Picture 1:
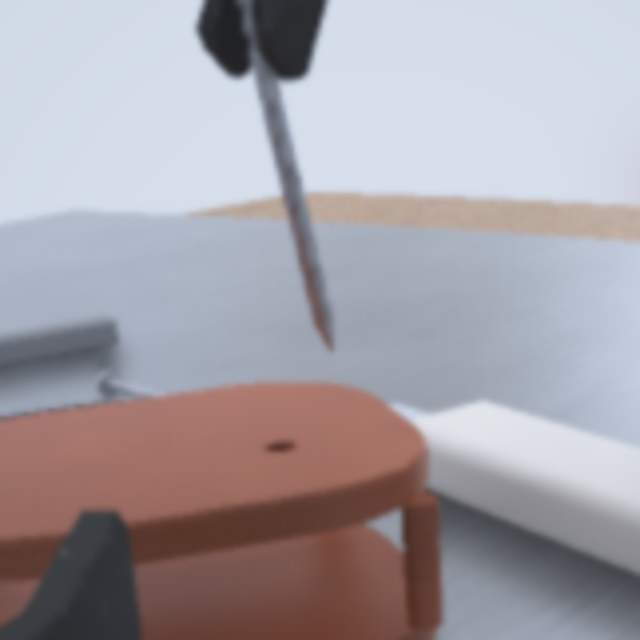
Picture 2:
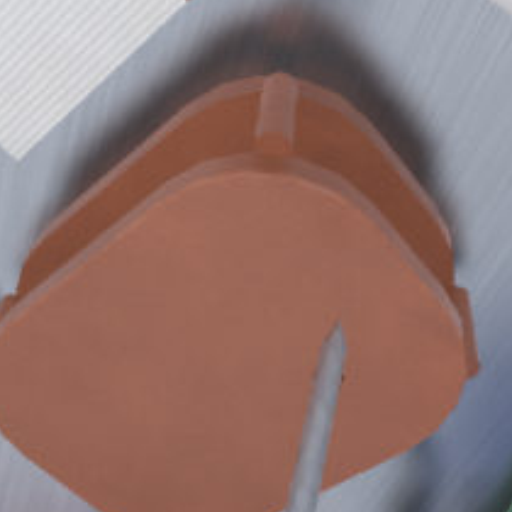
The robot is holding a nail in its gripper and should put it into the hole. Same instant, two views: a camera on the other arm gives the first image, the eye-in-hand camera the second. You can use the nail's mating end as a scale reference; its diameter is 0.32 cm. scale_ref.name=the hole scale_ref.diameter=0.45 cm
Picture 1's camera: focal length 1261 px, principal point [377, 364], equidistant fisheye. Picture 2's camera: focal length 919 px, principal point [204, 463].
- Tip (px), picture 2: [339, 321]
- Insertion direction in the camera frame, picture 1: [0.06, 0.97, 0.24]
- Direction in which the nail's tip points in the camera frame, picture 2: [0.23, -0.78, 0.59]
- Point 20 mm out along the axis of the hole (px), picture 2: [325, 476]
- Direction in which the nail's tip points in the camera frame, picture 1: [0.22, 0.93, 0.29]
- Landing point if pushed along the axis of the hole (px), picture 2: [340, 280]
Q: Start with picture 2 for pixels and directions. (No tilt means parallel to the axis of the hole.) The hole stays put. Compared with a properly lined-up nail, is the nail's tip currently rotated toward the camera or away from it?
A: The tip is rotated 6° toward the camera.
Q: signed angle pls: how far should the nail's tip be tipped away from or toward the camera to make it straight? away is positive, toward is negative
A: +6°
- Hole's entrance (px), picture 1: [281, 446]
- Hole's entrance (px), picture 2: [328, 378]
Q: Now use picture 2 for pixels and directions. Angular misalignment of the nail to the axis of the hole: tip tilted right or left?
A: Right
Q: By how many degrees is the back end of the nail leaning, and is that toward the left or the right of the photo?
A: 7°, toward the left.
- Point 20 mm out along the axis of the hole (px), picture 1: [268, 301]
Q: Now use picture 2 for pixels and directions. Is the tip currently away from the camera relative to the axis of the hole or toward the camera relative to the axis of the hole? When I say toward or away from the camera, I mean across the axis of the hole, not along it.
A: Toward
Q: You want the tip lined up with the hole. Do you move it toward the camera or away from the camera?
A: Away
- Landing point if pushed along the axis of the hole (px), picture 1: [335, 410]
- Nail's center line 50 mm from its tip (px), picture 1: [250, 11]
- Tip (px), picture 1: [331, 351]
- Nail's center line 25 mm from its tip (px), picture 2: [307, 474]
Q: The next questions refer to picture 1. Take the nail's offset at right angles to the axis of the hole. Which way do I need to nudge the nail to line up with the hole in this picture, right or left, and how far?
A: Left, 8.1 mm
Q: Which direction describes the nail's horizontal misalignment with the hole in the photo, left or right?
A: Right
